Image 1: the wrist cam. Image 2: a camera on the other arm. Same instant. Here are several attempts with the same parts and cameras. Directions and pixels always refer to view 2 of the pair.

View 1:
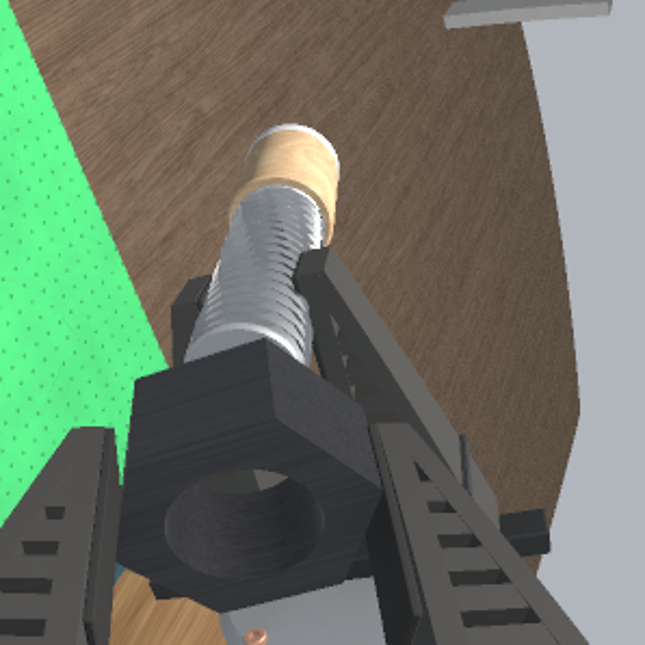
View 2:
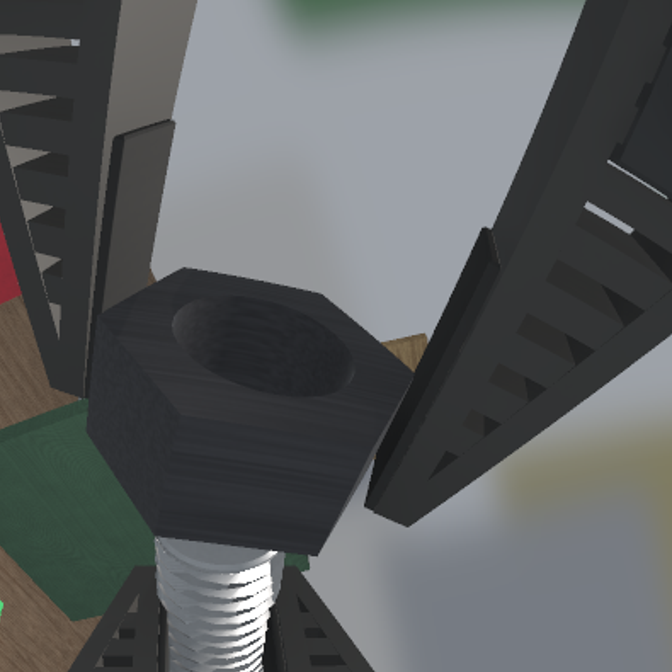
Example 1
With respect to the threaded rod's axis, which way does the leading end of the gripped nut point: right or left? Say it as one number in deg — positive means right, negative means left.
-10

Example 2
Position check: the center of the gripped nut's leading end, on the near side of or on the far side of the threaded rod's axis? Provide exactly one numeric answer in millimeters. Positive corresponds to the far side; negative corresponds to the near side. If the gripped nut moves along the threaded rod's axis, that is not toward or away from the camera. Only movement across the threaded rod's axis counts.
-1.8

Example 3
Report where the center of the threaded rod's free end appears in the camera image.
(221, 518)

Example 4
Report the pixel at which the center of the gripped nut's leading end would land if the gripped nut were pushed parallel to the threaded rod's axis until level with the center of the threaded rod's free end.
(226, 527)

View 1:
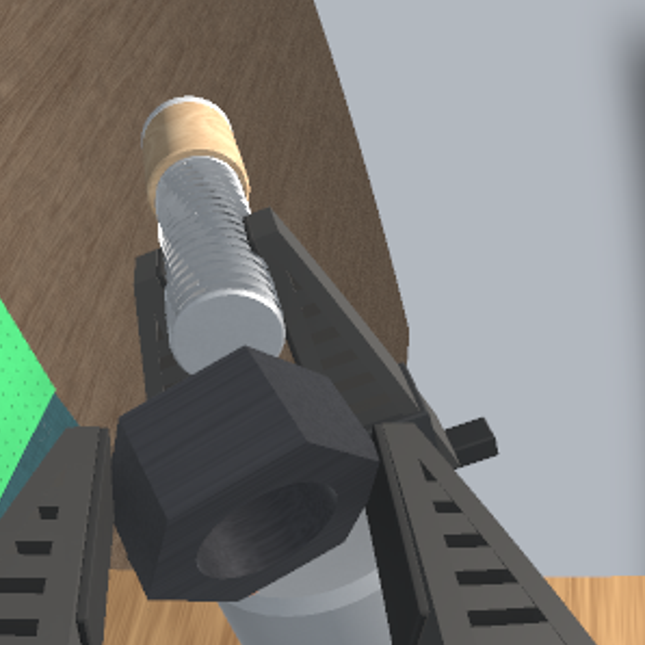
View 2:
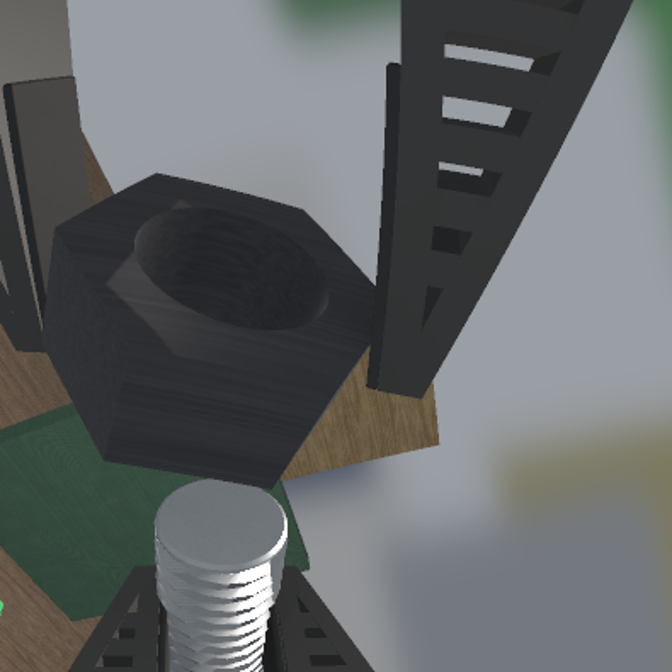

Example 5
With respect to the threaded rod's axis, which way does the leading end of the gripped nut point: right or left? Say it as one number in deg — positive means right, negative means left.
-15

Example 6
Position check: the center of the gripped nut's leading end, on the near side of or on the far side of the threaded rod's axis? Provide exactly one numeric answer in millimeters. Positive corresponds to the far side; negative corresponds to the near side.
1.3

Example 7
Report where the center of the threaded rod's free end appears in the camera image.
(221, 518)

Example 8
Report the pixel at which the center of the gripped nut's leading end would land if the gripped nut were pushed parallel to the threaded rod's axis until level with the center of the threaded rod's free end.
(191, 511)
